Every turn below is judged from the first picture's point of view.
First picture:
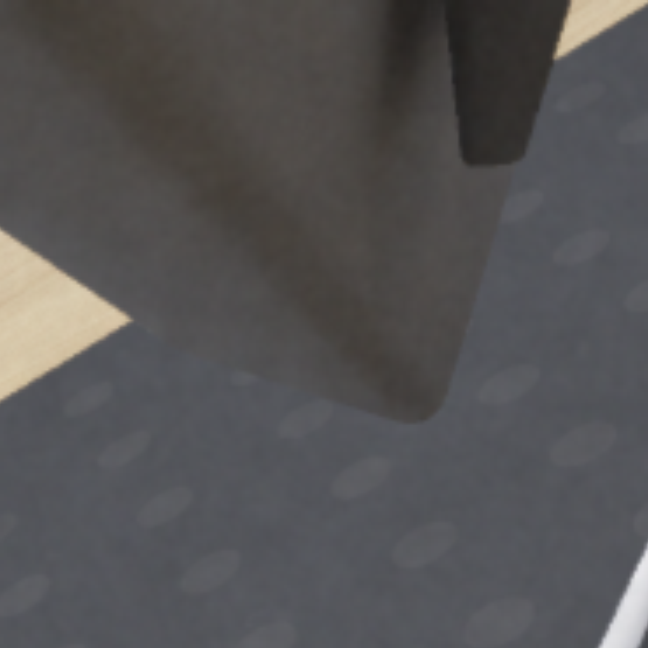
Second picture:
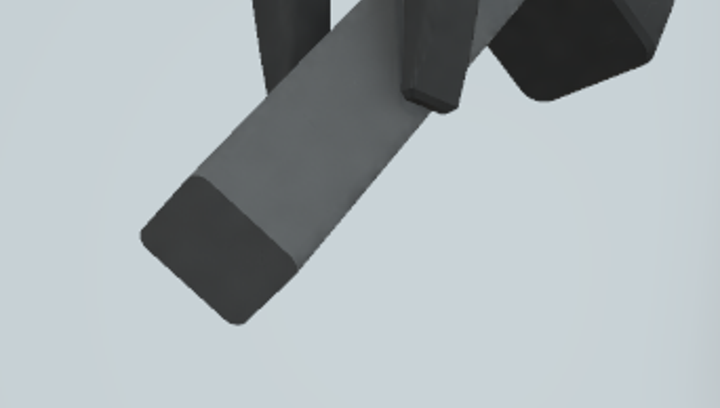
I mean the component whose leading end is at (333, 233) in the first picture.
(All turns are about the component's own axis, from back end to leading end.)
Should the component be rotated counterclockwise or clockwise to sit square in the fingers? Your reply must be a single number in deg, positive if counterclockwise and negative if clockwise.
21
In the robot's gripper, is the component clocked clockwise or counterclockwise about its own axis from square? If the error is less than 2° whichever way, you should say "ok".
Clockwise
